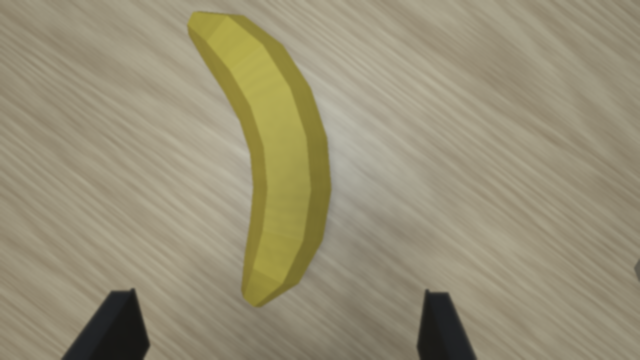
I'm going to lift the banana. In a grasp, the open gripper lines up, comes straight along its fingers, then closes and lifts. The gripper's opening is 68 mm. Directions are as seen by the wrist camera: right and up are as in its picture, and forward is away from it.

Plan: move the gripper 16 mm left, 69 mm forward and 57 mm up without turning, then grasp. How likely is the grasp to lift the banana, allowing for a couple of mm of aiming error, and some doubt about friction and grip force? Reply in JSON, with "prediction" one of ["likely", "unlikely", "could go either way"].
{"prediction": "could go either way"}
